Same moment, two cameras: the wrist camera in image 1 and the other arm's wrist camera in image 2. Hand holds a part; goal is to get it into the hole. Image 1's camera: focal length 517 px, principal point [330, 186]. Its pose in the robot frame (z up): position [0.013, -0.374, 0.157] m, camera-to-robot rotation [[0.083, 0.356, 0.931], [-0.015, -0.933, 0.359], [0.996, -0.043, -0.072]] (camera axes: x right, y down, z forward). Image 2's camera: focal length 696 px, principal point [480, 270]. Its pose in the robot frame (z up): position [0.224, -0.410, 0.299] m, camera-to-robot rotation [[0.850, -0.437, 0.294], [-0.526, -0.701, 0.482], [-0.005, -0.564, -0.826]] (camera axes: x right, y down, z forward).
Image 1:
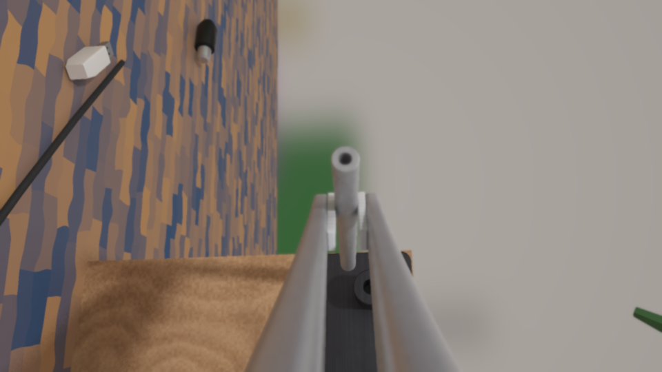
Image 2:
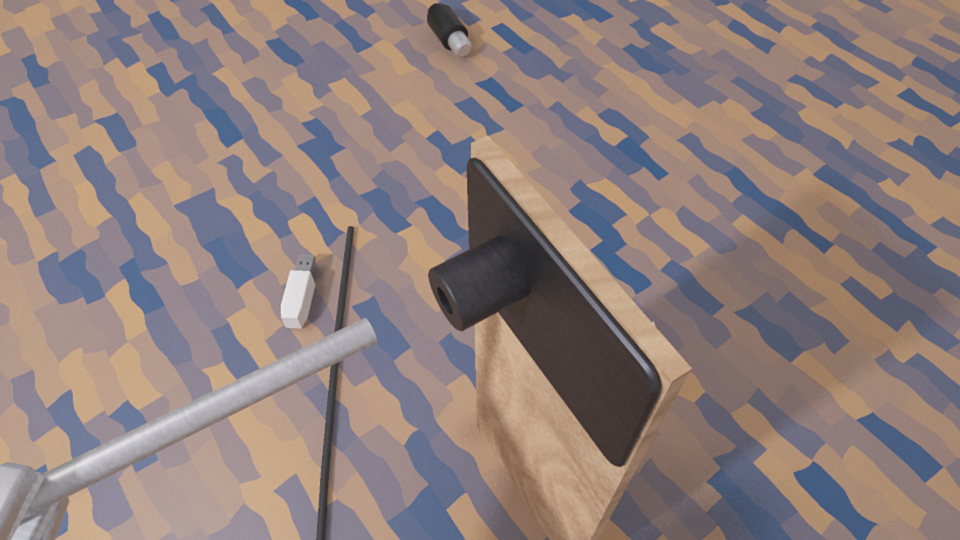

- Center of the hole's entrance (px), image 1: [370, 286]
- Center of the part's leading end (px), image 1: [348, 263]
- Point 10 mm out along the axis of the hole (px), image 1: [370, 282]
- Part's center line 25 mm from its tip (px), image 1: [347, 250]
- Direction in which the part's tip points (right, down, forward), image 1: [0.04, 0.35, 0.93]
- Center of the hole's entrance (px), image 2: [444, 300]
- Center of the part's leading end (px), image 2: [371, 330]
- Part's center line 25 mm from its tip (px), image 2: [276, 376]
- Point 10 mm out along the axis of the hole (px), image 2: [408, 319]
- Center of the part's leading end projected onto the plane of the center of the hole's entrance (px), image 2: [431, 299]
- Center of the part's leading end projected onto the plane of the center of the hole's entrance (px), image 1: [349, 271]

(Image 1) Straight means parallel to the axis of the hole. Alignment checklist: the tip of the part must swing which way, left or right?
right

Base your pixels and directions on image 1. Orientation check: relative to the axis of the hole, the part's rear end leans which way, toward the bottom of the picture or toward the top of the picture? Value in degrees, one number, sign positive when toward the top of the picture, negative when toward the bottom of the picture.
0

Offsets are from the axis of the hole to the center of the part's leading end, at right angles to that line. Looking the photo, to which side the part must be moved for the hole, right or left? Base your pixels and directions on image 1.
Right

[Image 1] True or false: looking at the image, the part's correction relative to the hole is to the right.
True

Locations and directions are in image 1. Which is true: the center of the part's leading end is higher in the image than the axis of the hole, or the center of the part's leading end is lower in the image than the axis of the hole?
Higher

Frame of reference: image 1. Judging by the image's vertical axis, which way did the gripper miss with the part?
Up

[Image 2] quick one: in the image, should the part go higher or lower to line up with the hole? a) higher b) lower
b

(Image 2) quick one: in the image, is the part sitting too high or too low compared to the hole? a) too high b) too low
a
